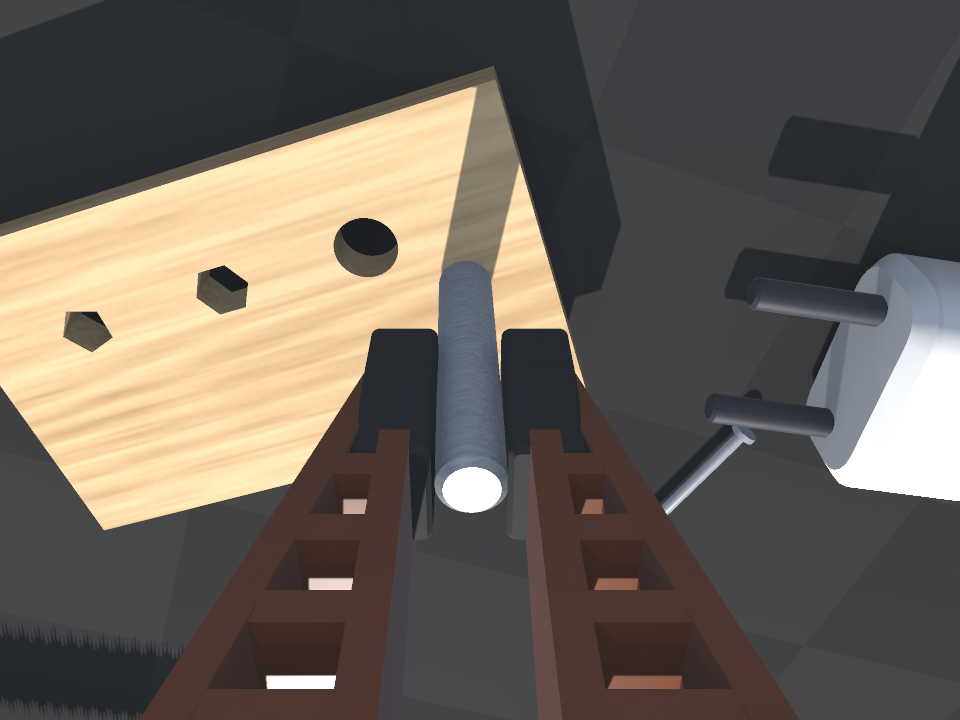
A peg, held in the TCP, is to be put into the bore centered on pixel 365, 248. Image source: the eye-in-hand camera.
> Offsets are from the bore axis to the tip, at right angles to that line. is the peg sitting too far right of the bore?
yes
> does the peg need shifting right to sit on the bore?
no
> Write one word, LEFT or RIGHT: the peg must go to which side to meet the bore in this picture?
LEFT
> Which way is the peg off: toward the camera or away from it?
Away from the camera, 2.9 mm.
